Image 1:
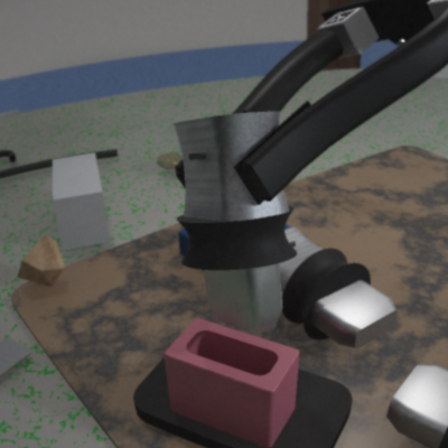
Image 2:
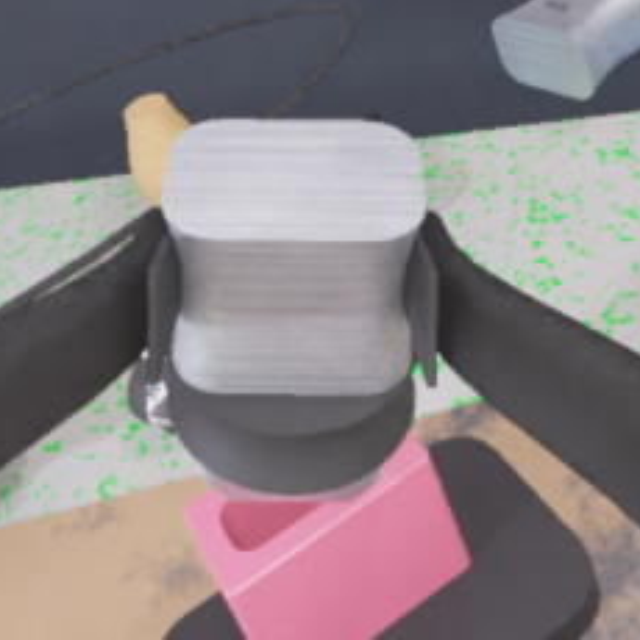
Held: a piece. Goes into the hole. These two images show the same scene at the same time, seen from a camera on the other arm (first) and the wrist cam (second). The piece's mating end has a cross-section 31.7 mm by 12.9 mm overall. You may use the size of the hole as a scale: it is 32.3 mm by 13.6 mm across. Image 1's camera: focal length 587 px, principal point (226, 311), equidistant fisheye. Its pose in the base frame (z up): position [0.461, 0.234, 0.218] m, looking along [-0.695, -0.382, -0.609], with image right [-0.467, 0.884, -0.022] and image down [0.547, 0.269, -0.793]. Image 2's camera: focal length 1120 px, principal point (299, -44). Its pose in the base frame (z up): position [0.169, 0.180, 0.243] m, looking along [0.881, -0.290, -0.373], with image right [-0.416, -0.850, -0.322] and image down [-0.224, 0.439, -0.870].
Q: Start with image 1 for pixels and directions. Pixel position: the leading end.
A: (245, 322)

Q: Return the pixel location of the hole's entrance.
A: (231, 352)

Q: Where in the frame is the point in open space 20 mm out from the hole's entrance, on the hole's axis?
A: (230, 305)

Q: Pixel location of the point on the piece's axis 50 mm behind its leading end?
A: (230, 175)

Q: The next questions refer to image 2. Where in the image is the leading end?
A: (290, 474)

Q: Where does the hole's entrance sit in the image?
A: (303, 482)

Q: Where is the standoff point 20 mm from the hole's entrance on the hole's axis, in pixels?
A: (266, 403)

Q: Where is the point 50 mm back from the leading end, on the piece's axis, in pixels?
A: (293, 271)

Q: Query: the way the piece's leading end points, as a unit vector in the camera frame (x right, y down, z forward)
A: [-0.01, 0.85, 0.52]

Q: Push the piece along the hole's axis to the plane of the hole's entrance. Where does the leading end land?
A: (307, 511)

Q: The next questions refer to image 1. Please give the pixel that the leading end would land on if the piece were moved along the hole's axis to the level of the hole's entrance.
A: (245, 343)

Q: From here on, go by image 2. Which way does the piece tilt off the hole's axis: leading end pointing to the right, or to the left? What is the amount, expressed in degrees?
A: left, 15 degrees

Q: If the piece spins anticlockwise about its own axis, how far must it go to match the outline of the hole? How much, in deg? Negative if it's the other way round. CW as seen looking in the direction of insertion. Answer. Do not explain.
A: +28

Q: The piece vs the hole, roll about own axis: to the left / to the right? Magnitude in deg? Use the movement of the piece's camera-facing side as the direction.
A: left, 28 degrees

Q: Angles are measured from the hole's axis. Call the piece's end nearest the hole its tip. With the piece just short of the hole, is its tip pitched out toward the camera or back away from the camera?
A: Back away from the camera

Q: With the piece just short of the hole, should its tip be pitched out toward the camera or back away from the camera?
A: Out toward the camera

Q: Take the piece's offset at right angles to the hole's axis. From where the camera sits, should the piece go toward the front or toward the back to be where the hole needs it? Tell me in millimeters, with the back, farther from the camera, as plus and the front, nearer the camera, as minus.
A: +6.4 mm

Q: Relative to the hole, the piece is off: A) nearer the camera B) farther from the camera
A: A

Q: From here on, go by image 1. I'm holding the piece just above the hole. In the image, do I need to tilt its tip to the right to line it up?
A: No

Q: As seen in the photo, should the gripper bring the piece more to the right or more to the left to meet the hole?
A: It should bring it more to the left.
